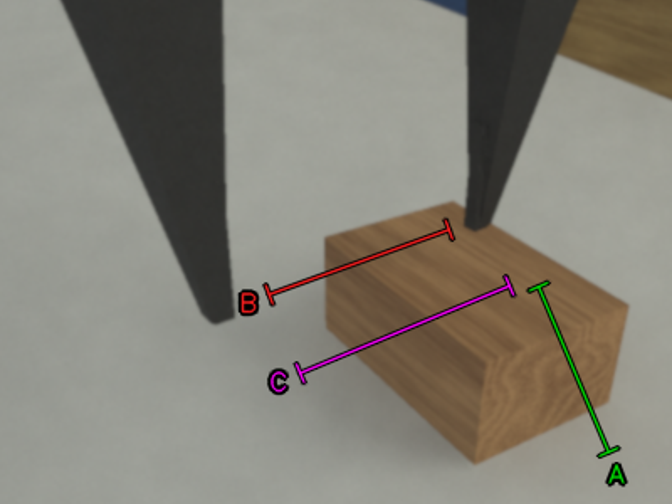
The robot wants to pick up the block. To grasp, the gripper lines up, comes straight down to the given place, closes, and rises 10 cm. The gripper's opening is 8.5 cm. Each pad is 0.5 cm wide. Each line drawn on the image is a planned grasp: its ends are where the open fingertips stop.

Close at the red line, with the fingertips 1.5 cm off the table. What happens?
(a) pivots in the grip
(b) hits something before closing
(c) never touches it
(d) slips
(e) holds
c
